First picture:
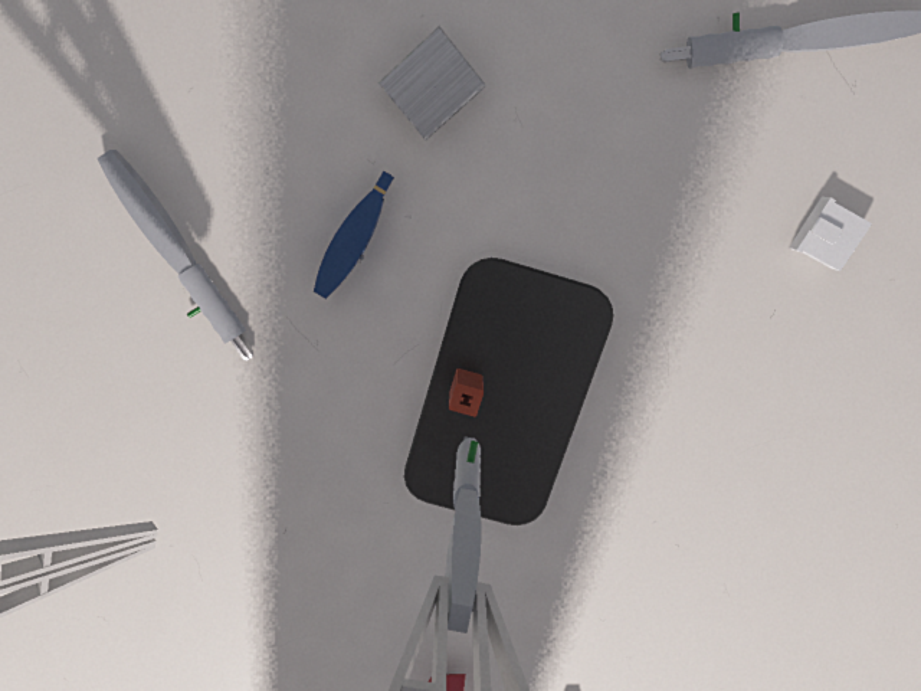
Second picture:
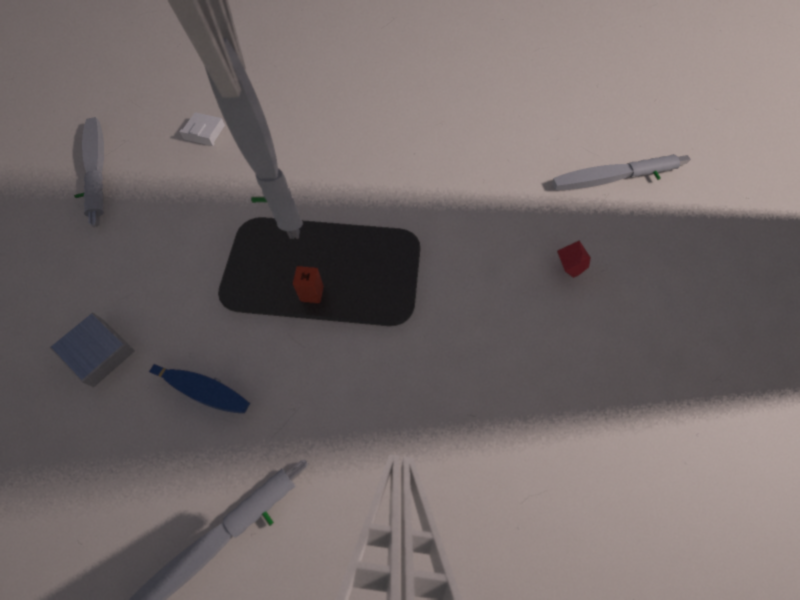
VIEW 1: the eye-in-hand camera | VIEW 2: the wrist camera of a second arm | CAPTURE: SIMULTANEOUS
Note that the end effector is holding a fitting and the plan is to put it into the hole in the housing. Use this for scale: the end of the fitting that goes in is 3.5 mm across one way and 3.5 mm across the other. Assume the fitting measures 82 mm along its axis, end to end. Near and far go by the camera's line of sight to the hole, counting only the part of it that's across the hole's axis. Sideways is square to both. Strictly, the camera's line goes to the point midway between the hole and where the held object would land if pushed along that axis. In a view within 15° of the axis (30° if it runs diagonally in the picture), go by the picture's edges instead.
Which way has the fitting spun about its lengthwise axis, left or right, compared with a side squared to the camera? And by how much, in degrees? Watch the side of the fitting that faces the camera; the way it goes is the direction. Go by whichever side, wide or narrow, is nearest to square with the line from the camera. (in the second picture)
Unclear from this view: probably between 39 degrees left and 3 degrees left. I'd look again from closer, or from another side.
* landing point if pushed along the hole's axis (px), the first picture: (469, 405)
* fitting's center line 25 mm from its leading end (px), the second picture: (278, 197)
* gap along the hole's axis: 29.9 mm
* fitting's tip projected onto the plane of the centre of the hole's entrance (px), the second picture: (309, 273)

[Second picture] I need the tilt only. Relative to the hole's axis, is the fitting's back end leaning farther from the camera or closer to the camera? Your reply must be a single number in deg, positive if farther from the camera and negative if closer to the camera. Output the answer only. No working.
-1
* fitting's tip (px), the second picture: (295, 236)
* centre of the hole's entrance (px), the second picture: (305, 276)

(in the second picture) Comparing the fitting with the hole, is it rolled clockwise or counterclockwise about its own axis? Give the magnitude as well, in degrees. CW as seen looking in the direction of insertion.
Hard to tell from this view: probably between 21 degrees clockwise and 12 degrees counterclockwise. A closer look or another angle would help.
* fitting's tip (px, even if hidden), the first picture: (469, 441)

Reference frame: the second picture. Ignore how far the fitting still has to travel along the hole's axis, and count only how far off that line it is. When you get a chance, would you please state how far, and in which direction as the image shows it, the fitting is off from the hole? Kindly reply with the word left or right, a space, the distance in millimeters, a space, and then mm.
right 2.1 mm

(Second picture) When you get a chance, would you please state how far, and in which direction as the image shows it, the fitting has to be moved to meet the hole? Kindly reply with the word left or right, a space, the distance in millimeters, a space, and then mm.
left 2.1 mm
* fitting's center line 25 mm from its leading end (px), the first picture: (467, 478)

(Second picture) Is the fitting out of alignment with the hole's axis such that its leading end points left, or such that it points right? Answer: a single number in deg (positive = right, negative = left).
2

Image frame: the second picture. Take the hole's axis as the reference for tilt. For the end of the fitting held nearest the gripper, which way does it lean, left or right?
left

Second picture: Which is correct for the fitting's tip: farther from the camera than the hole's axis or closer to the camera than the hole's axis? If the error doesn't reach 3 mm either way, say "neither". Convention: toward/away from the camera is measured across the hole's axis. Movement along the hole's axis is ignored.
neither

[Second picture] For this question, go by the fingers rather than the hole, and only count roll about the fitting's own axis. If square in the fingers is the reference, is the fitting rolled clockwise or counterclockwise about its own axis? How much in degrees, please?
Hard to tell from this view: somewhere between 9 degrees clockwise and 24 degrees counterclockwise. I'd look again from closer, or from another side.
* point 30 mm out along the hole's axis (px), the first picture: (466, 435)
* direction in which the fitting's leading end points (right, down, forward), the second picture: [0.02, 0.42, 0.91]
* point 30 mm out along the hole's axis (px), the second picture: (290, 239)
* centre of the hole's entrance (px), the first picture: (466, 400)

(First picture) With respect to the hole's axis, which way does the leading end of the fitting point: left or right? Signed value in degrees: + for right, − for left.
1
